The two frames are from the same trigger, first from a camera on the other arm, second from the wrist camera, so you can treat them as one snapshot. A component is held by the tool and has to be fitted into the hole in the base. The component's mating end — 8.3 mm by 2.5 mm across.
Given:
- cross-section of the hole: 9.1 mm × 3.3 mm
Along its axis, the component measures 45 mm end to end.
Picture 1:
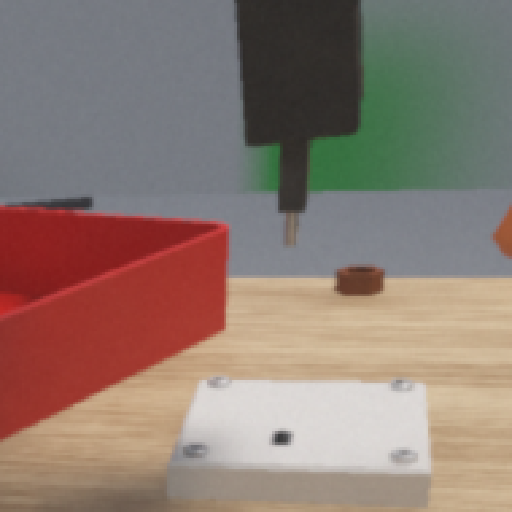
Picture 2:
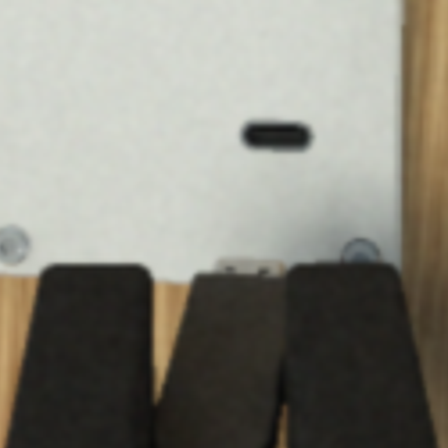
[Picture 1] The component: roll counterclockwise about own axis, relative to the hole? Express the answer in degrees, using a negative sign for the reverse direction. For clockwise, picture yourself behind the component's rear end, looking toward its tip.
0
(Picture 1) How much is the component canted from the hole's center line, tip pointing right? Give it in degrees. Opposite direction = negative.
0
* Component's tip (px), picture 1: (290, 243)
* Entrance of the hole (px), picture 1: (281, 438)
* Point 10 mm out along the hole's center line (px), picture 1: (283, 394)
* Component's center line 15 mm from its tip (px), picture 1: (294, 167)
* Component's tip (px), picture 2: (249, 268)
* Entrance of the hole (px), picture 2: (276, 135)
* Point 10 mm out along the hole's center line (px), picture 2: (271, 162)
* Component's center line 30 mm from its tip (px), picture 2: (221, 406)
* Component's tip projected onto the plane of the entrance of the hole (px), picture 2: (276, 136)
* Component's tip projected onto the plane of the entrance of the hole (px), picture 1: (281, 438)
